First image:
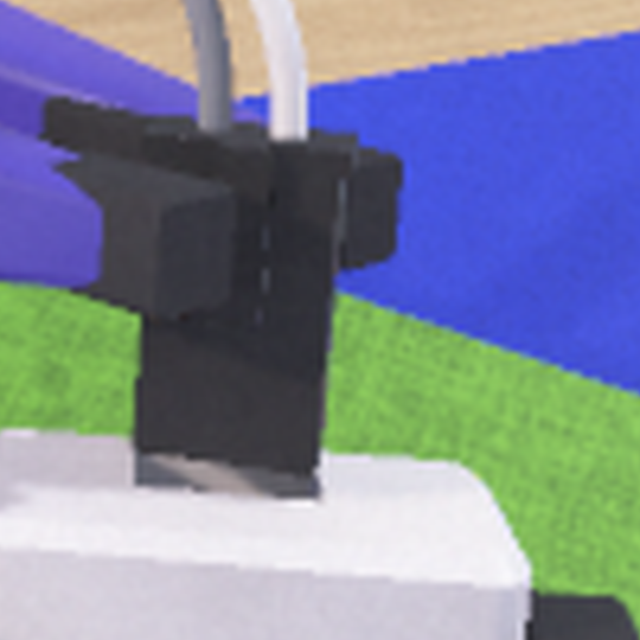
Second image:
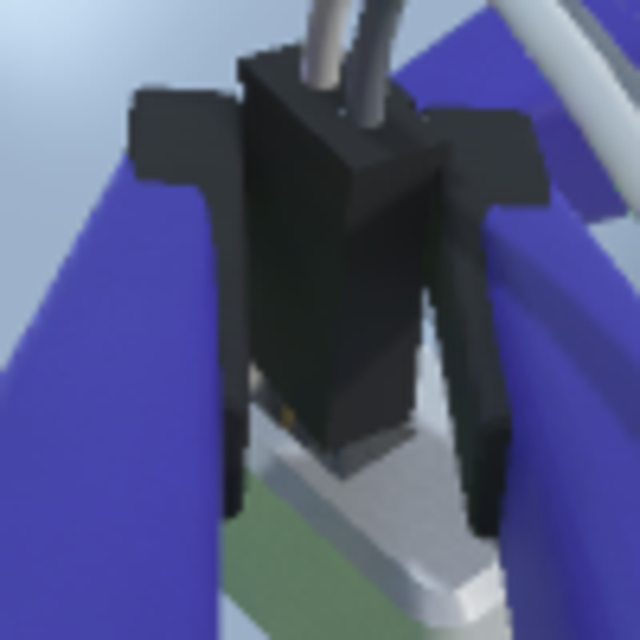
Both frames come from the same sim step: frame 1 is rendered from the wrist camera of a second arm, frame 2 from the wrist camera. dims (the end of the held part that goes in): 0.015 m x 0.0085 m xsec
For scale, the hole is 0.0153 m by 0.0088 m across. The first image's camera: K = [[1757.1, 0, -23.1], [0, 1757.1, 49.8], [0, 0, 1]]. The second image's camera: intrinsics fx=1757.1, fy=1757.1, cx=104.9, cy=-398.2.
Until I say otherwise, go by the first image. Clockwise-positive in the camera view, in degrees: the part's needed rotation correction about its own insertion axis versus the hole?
-11°
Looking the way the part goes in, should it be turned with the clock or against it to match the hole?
Against it
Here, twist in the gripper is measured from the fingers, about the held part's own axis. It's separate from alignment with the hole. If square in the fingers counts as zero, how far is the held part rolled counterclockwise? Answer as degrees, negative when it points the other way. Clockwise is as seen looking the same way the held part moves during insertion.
+30
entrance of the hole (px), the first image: (227,473)
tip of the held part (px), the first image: (228,447)
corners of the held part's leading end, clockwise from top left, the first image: (148,418), (323,443), (315,479), (131,452)
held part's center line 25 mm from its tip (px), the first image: (250,154)
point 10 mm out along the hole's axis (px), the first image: (235,358)
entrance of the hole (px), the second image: (314,400)
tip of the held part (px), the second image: (317,378)
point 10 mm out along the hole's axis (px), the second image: (323,300)
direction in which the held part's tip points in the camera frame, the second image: [-0.03, 0.95, 0.30]
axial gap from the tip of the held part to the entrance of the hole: 2 mm
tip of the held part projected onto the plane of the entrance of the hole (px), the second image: (315,400)
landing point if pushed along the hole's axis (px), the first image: (226,473)
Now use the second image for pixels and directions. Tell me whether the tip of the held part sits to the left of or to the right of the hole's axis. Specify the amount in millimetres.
0 mm
